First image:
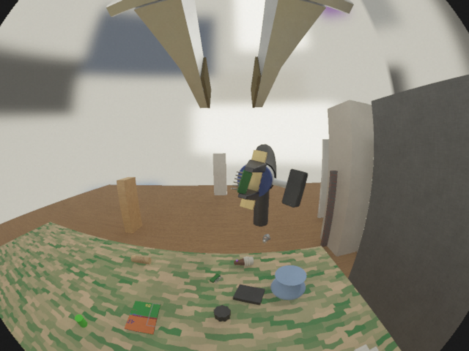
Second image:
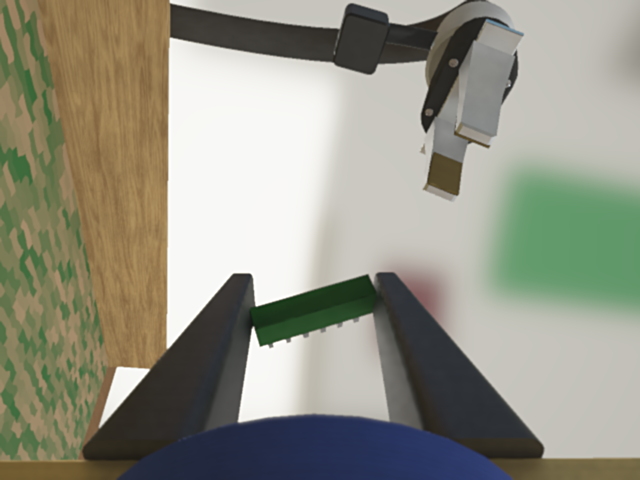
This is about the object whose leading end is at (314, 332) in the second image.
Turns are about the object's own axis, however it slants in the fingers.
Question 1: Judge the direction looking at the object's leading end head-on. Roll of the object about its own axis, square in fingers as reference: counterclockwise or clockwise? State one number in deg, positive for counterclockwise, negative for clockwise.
-18
